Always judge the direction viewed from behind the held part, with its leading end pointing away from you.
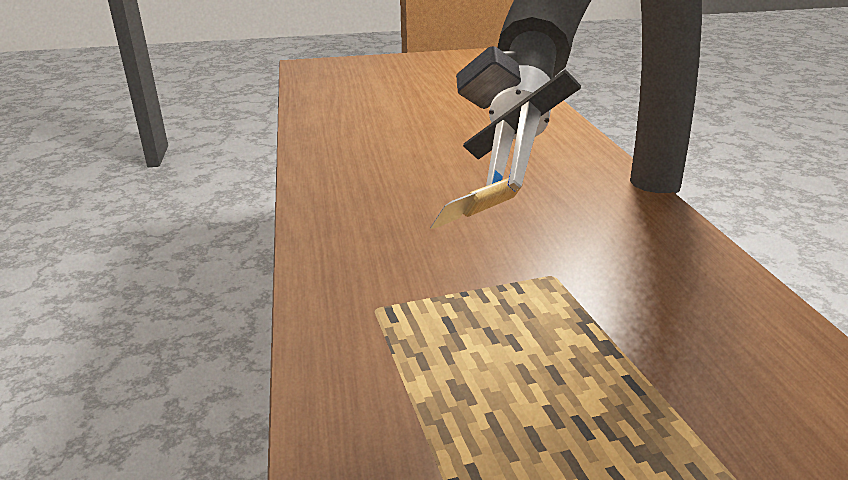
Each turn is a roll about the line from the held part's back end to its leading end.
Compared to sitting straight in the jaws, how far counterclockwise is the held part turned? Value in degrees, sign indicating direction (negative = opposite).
-19.8
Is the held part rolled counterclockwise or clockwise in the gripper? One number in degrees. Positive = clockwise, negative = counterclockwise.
19.8
